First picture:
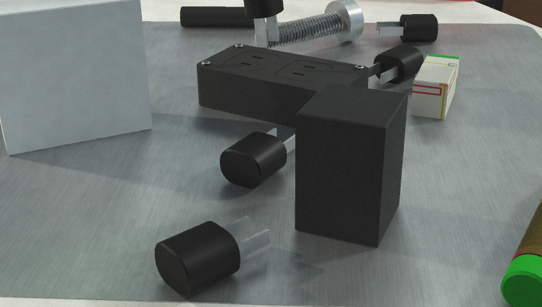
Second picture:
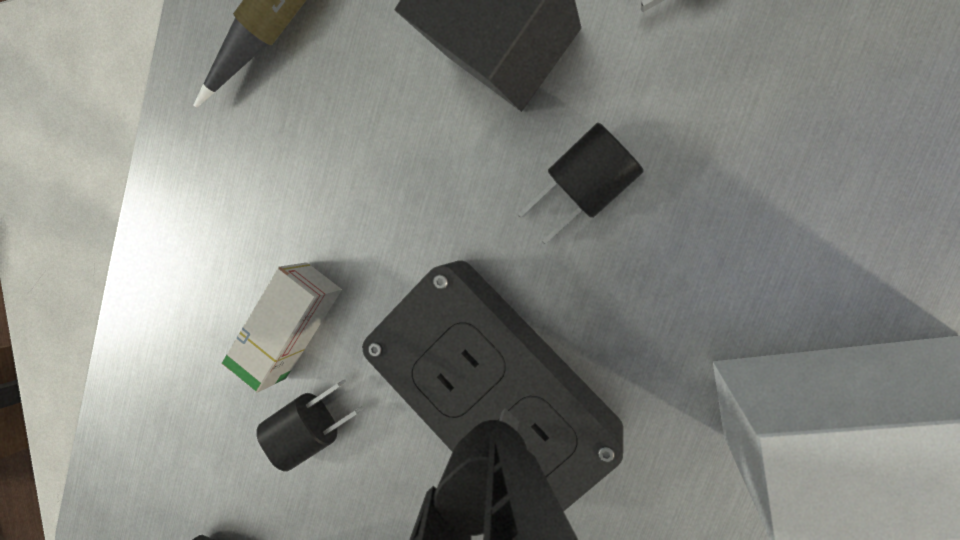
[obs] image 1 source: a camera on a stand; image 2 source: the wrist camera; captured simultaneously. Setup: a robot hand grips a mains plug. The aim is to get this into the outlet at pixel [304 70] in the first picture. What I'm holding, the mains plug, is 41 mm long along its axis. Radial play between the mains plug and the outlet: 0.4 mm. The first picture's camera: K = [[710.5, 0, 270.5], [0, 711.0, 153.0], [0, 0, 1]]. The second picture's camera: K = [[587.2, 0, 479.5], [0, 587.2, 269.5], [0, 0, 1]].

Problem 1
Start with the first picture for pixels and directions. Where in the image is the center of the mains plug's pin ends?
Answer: (268, 44)
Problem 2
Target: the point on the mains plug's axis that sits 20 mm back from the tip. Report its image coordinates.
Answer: (264, 9)
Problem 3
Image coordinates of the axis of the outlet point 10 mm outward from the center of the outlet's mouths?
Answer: (304, 53)
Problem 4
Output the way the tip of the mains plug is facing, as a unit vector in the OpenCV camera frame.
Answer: [0.11, 0.91, 0.40]
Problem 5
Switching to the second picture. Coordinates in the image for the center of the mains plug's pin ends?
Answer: (497, 428)
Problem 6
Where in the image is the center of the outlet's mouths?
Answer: (457, 370)
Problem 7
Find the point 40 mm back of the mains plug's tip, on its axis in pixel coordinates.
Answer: (476, 495)
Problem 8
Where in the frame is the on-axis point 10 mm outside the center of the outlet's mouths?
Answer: (449, 378)
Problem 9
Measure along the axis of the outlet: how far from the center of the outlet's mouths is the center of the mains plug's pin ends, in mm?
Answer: 11.8 mm
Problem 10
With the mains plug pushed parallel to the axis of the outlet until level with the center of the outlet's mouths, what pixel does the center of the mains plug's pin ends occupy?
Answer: (504, 416)
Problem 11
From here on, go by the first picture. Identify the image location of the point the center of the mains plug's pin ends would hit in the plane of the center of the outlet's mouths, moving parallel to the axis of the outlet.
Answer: (268, 64)
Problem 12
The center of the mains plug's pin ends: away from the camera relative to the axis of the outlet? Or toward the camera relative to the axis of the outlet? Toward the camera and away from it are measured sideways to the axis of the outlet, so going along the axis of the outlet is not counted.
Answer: Away
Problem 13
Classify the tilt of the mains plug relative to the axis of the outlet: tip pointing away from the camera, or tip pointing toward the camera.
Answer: Toward
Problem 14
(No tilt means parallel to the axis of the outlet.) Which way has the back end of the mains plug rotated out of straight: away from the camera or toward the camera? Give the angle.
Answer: Away from the camera, 3°
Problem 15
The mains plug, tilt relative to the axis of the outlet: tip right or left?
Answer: Right
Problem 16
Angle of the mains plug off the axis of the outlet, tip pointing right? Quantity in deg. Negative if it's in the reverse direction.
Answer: 6
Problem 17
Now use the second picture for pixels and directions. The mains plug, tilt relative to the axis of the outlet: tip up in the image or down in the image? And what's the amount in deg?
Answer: Up, 4 degrees
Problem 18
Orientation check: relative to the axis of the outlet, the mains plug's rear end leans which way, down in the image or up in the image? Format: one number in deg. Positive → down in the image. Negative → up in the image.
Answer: 4
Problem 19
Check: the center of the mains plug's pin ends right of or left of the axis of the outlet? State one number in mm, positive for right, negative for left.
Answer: 16.6
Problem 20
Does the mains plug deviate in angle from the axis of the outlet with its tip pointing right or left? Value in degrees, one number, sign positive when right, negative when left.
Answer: -5
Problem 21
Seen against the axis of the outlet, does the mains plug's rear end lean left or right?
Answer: Right
